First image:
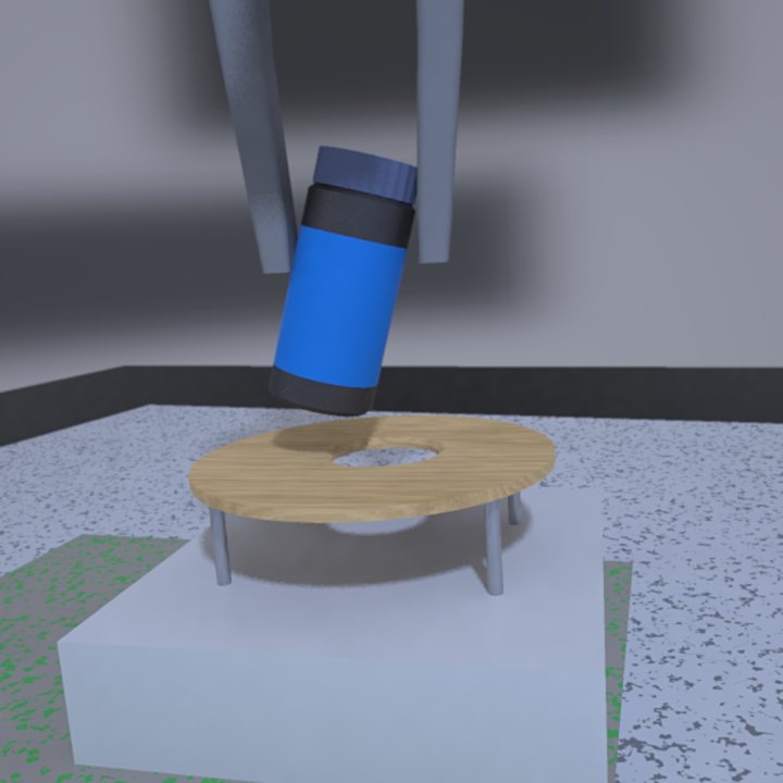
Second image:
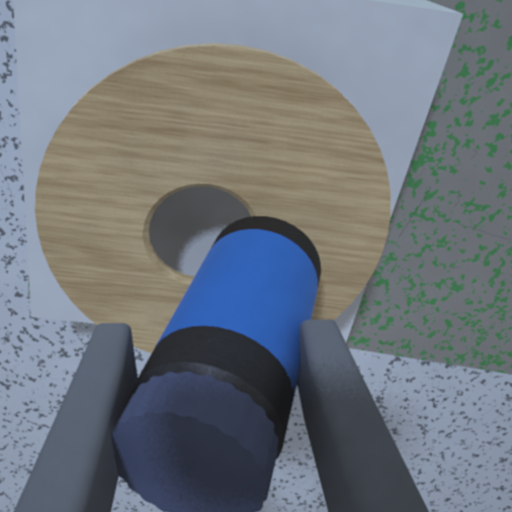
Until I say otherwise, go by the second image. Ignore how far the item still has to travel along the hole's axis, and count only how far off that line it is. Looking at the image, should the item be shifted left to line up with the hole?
Yes
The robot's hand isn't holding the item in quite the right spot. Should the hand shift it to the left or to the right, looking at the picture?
It should shift it to the left.
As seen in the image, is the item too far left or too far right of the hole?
Too far right
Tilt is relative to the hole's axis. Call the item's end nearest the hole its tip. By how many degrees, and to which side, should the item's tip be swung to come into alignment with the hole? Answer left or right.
16.3 degrees, left
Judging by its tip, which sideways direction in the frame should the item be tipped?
Left
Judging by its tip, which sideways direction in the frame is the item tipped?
Right
